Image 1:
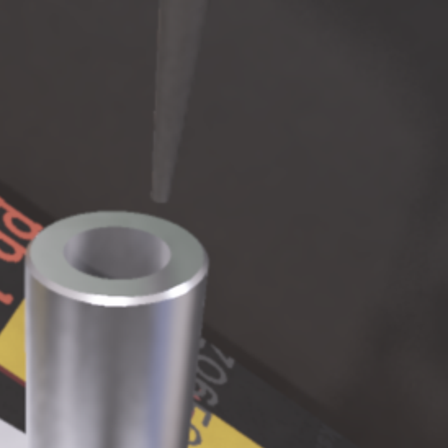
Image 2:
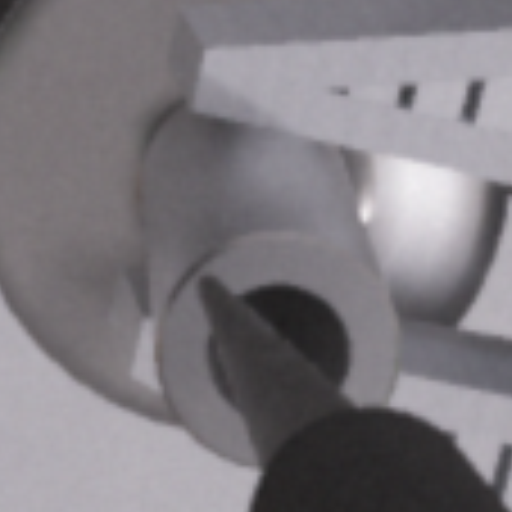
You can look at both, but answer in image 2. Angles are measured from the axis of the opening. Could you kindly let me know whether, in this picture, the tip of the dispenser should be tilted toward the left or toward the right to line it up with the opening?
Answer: The tip should be tilted toward the right.
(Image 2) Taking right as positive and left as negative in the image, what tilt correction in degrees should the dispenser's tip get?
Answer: 7°
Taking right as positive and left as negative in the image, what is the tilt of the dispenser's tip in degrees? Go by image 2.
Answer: -7°
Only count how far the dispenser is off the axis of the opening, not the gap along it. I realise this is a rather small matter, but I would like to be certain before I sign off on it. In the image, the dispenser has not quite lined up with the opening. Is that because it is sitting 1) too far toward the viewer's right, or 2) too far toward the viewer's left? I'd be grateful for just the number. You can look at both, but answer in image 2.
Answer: 2
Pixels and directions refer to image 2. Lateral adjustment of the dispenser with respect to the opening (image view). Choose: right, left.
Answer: Right
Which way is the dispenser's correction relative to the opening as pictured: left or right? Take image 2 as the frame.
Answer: Right
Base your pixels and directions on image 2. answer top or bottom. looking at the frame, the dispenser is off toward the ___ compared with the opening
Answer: top
